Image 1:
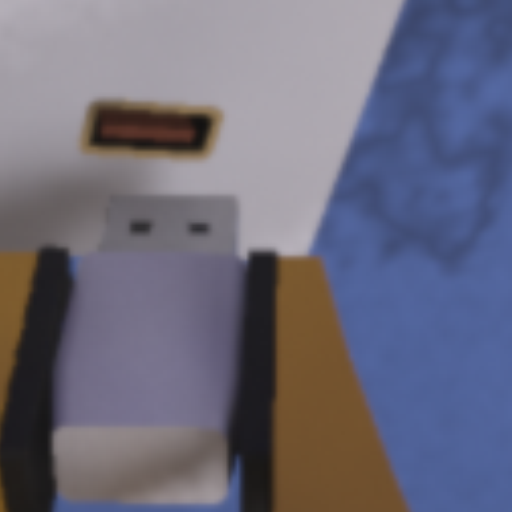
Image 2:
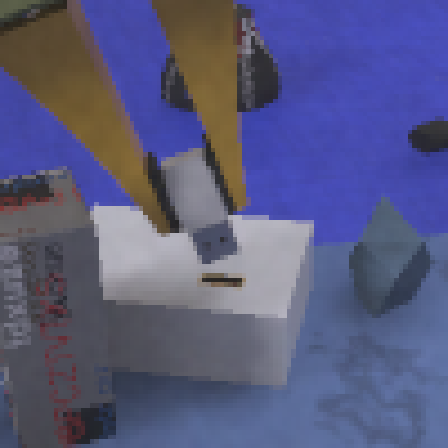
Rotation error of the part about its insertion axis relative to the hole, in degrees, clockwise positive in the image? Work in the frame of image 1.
-16
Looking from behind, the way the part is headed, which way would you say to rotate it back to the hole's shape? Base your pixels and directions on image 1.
Clockwise.
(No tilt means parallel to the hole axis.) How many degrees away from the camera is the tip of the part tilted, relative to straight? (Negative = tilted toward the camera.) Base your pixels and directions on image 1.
11°
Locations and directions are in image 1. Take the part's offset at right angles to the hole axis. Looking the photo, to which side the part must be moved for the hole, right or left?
Right
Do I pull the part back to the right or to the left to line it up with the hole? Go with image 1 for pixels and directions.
right
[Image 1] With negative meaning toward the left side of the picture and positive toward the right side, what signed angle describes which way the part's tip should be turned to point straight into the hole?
-16°
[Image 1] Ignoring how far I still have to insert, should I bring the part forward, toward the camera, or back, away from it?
I should bring it forward.
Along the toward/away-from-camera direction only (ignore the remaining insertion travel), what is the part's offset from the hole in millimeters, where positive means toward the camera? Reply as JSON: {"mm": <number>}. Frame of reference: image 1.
{"mm": -2.4}
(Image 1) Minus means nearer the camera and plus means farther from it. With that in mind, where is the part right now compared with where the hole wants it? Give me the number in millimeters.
+2.4 mm
